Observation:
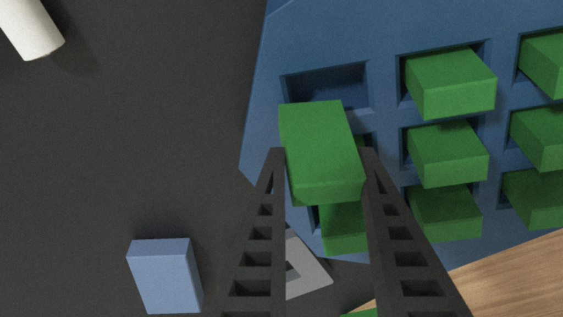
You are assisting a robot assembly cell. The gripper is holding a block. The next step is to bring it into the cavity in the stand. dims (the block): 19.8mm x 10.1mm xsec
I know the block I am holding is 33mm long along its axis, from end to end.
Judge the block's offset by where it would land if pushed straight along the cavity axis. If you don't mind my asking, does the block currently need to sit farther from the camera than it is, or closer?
closer

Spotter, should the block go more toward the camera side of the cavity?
Yes

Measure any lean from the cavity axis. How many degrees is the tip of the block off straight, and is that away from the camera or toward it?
15°, toward the camera

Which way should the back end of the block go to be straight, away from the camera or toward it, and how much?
Toward the camera, 15 degrees.

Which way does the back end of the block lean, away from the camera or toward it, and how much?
Away from the camera, 15 degrees.

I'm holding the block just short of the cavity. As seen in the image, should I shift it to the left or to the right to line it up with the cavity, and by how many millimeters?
To the right, 7.2 mm

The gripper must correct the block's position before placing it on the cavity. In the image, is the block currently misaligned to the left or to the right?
To the left

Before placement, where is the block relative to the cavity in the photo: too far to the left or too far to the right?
It's too far to the left.

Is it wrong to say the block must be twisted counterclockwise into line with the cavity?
No

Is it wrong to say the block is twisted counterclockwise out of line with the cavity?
Yes

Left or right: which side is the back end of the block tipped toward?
Right
